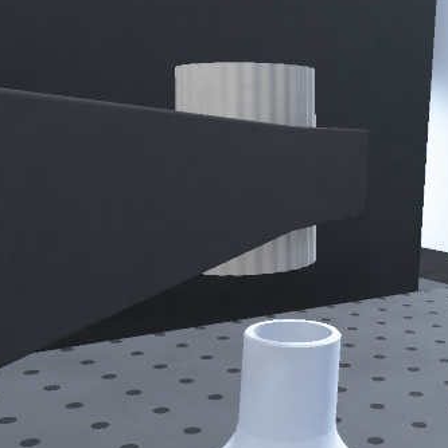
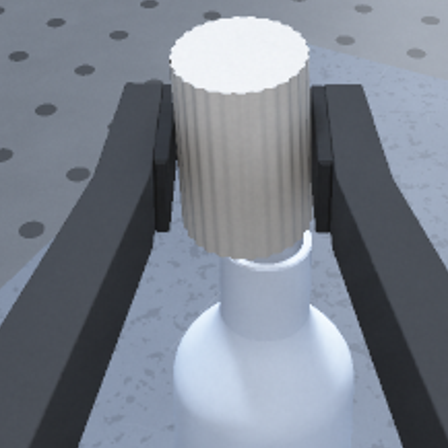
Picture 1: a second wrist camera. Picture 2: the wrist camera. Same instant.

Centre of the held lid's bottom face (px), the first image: (248, 261)
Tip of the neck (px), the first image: (293, 331)
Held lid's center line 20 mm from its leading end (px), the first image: (247, 138)
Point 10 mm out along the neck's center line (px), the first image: (296, 273)
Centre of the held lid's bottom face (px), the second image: (247, 212)
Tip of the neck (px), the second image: (265, 237)
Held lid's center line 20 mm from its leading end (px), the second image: (242, 112)
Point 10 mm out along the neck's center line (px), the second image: (266, 191)
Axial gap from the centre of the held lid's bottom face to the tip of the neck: 13 mm
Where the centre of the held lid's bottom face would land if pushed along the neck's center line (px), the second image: (247, 275)
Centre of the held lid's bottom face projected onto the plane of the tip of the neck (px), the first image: (243, 340)
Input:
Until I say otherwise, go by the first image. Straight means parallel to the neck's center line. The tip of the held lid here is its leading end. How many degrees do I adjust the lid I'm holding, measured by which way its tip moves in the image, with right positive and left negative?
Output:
-4°
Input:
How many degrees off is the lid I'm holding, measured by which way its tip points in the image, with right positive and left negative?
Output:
4°
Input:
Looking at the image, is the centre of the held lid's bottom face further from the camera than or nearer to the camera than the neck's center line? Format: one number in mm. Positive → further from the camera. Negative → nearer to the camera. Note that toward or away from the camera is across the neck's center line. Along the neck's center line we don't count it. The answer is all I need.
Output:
-6
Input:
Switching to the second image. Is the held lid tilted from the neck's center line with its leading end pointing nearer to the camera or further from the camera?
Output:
Further
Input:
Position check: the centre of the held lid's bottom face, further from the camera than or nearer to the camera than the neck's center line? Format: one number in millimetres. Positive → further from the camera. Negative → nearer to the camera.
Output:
-10
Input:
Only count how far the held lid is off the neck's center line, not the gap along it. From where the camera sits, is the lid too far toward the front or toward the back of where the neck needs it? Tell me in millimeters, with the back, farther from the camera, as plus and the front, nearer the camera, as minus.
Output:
-10 mm
